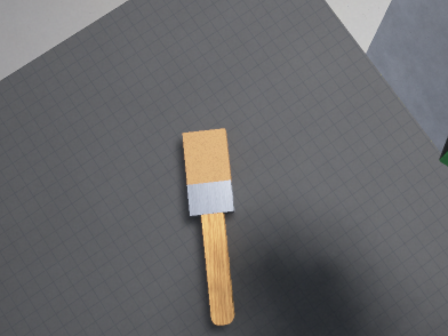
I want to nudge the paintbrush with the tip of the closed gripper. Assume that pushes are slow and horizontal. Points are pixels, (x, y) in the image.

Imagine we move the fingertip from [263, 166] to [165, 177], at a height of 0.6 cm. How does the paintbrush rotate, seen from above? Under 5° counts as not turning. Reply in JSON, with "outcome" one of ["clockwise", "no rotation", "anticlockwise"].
{"outcome": "anticlockwise"}
